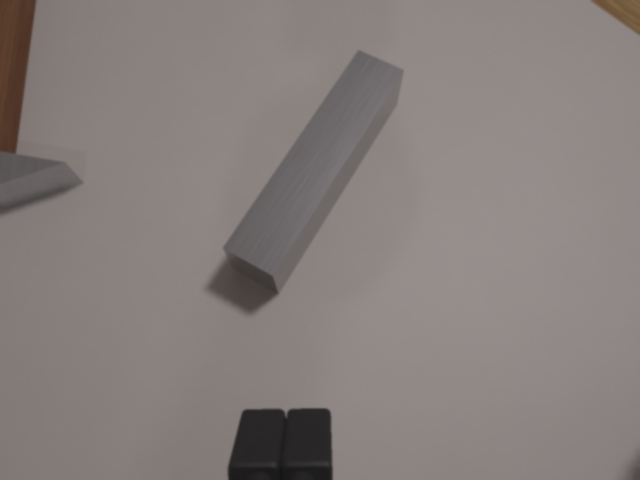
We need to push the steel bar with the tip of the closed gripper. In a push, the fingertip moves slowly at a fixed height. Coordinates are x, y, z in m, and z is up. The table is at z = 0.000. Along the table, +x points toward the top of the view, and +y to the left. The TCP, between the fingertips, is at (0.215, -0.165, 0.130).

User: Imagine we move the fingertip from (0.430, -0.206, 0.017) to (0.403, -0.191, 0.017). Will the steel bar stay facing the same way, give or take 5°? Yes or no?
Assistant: Yes
